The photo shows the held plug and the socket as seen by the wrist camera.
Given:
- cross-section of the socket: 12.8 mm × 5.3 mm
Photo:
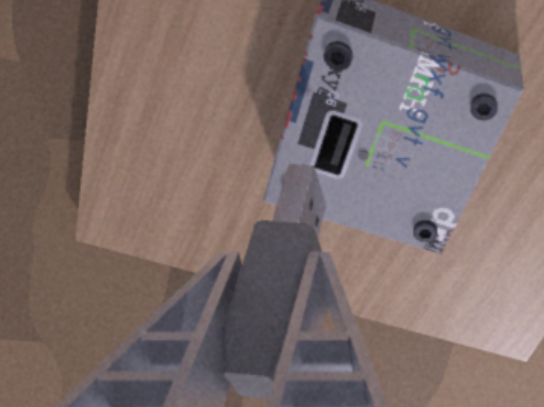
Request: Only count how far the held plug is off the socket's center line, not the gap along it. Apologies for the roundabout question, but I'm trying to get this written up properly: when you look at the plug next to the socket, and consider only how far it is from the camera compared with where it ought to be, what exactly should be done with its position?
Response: Move it closer to the camera
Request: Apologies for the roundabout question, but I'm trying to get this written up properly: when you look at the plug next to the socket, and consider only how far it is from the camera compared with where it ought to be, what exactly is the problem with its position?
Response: It's too far from the camera
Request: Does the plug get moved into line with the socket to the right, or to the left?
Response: right
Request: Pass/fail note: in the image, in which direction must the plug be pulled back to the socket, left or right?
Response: Right
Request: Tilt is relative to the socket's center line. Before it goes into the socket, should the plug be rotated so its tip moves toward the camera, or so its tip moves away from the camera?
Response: It should be rotated so its tip moves away from the camera.
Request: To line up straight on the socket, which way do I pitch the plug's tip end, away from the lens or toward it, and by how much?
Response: Away from the lens, 20°
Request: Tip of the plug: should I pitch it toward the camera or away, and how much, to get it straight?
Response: Away, 20°
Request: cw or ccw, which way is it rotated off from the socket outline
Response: ccw
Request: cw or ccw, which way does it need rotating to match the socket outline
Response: cw
